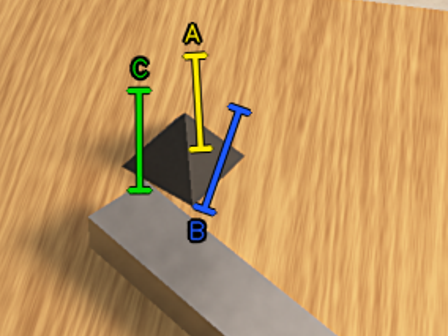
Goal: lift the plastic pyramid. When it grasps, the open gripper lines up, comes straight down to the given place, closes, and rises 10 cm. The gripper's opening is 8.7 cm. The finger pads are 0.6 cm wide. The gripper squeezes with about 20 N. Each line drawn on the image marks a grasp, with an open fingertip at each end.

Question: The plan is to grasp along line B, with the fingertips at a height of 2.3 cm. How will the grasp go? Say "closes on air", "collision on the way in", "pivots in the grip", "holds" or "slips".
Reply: closes on air
